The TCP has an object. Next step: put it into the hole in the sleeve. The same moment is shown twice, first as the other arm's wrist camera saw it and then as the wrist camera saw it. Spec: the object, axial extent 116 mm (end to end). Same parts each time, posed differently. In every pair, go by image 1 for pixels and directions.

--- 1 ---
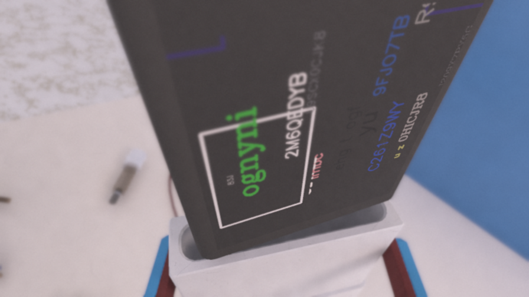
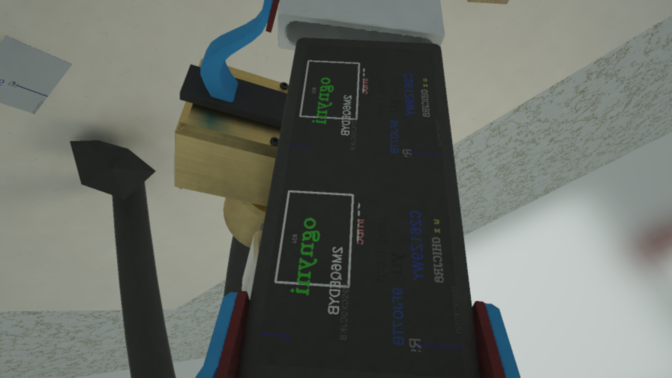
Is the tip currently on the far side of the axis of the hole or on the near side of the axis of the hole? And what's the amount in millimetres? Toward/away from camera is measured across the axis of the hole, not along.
far side, 1.1 mm
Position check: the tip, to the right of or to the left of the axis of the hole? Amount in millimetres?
right, 3.3 mm
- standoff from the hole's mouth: 2.4 mm

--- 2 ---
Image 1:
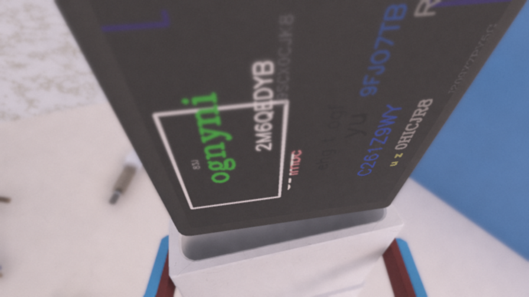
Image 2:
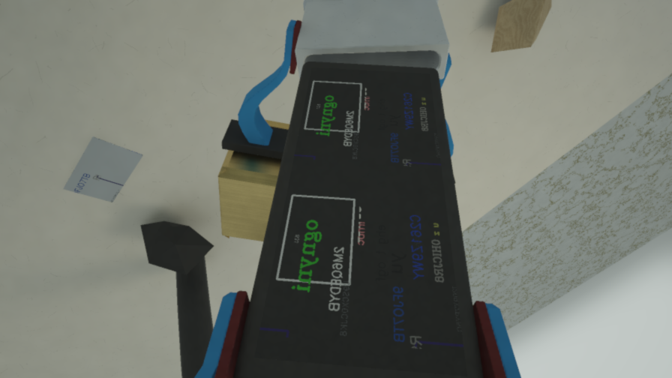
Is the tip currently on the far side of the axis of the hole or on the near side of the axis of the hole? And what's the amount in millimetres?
far side, 0.1 mm
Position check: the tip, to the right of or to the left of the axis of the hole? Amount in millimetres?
left, 0.6 mm
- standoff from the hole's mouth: 6.5 mm

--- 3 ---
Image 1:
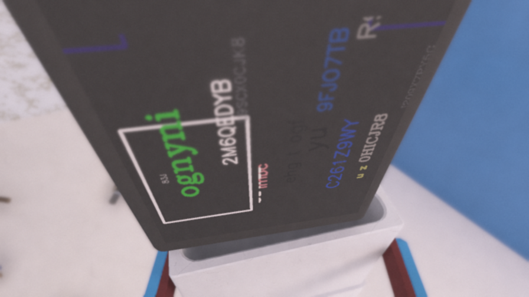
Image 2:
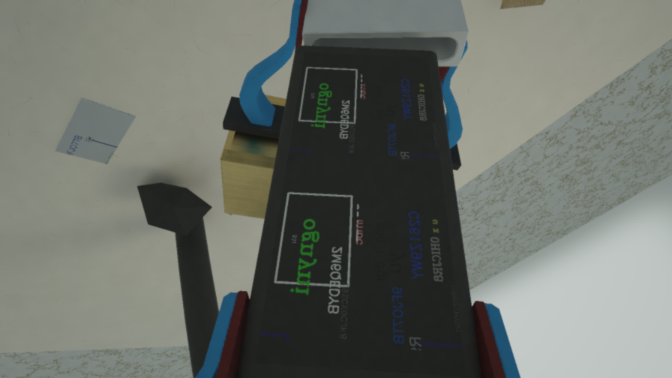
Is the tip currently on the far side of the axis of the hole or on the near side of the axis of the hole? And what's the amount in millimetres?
near side, 2.5 mm
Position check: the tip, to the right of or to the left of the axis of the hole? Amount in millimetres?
left, 6.5 mm
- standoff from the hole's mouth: 3.0 mm

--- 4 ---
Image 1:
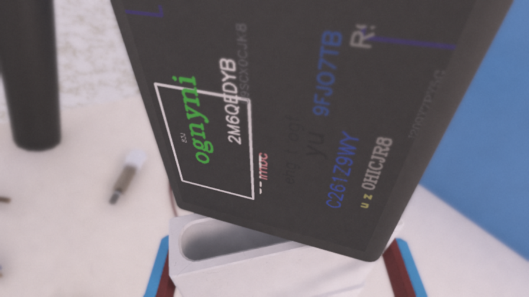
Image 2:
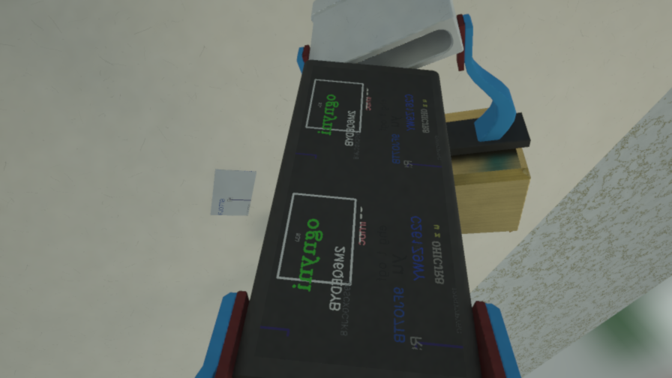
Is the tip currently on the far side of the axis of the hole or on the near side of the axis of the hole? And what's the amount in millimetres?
near side, 1.6 mm
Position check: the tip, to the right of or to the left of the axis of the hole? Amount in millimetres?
left, 4.0 mm
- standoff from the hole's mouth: 1.5 mm
